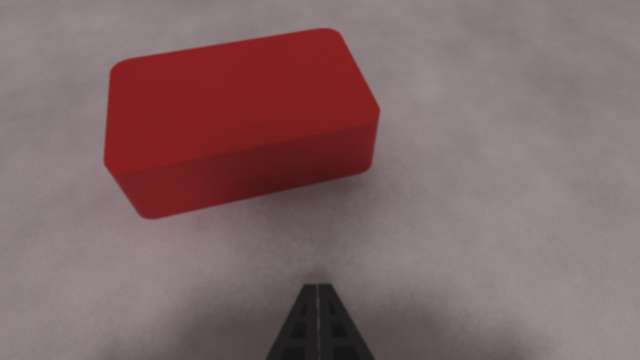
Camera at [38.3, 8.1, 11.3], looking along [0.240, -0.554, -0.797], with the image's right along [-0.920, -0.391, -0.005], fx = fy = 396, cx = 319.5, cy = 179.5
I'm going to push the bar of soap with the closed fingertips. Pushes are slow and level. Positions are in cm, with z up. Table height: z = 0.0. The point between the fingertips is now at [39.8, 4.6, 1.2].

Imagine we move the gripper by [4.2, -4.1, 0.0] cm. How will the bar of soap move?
It slides along with almost no turn.

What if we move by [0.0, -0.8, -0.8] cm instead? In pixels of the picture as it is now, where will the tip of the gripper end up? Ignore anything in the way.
[328, 285]

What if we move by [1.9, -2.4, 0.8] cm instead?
[290, 190]

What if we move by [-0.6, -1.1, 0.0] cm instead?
[352, 271]

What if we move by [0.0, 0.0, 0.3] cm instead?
[317, 295]
